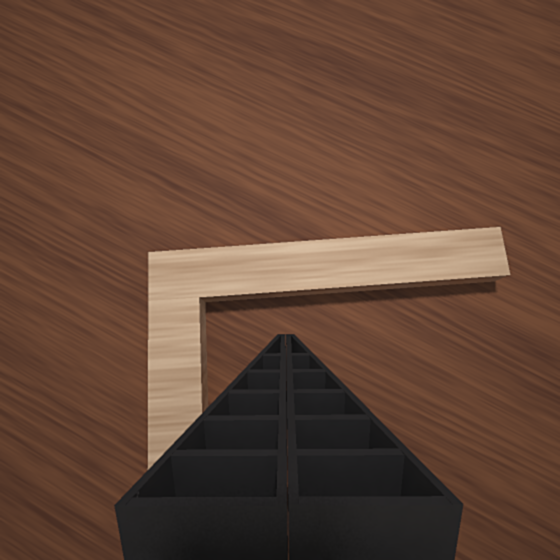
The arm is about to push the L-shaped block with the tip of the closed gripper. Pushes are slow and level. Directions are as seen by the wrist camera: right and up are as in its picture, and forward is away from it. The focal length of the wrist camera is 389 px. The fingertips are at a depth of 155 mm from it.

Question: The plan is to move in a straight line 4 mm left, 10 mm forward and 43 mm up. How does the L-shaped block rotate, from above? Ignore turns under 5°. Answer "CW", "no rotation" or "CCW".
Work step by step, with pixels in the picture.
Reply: The push goes from (286, 354) to (276, 248).
In the picture, it goes mostly up.
The center of mass is at (282, 300).
The push's line passes through the center of mass.
Pushing up, through the center of mass, slides it with almost no turn.
Answer: no rotation
